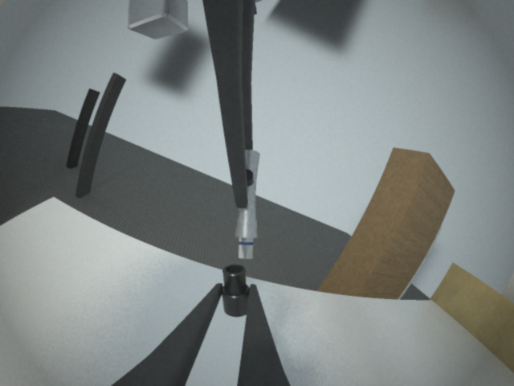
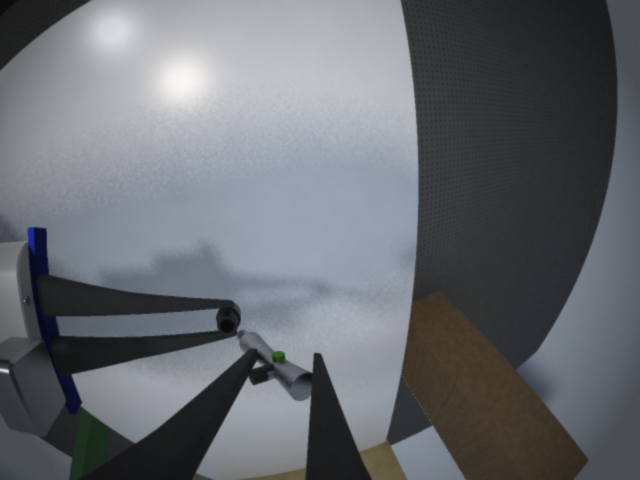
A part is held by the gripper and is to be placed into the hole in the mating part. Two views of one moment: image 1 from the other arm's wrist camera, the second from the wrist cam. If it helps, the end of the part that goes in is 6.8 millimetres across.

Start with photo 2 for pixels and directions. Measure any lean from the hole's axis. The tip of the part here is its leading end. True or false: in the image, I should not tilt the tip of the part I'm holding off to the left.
True

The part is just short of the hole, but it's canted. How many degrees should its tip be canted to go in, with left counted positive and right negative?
-21.5°

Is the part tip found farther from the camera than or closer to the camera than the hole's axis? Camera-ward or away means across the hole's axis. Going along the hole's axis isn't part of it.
farther

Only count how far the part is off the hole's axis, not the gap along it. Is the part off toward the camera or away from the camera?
away from the camera

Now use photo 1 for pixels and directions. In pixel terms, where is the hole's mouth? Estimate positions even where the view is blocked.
(234, 269)

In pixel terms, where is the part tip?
(245, 258)

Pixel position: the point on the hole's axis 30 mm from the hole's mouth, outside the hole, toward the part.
(230, 203)

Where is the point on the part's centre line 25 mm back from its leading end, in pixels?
(247, 206)

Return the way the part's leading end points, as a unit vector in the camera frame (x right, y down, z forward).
[-0.03, 0.98, -0.22]

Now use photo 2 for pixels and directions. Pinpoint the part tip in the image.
(242, 335)

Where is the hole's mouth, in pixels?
(227, 326)

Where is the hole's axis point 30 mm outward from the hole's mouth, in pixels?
(223, 351)

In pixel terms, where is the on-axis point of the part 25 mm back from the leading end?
(265, 356)

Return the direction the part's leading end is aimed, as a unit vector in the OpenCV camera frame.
[-0.62, -0.03, 0.78]

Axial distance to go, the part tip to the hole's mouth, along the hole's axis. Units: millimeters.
2 mm

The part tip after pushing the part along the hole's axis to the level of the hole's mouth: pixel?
(242, 334)

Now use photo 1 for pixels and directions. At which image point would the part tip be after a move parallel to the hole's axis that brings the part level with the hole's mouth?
(245, 262)
